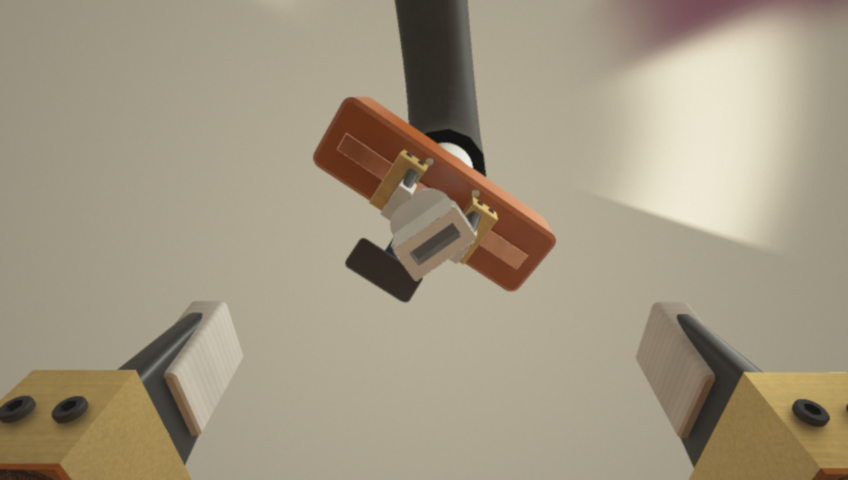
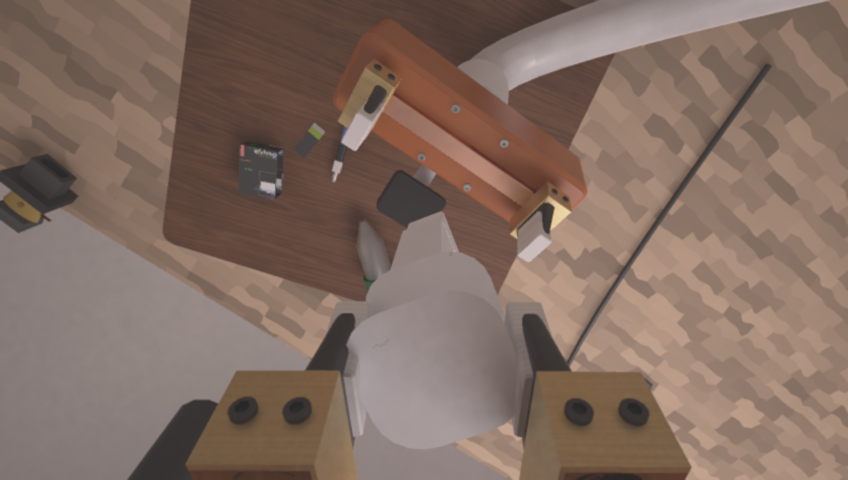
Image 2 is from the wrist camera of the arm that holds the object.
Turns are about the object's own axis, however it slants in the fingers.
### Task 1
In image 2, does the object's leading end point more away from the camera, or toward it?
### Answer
away

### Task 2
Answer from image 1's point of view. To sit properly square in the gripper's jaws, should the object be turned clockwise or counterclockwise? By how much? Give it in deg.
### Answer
counterclockwise, 21 deg

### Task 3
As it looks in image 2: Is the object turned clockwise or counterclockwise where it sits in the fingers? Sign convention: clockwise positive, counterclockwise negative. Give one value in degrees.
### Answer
-21

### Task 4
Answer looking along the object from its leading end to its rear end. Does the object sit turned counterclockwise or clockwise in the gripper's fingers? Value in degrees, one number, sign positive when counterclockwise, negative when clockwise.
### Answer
-21

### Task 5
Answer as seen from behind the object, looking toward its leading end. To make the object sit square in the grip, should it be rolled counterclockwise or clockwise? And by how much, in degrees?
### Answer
clockwise, 21 deg

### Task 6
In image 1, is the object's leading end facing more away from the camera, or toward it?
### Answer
toward
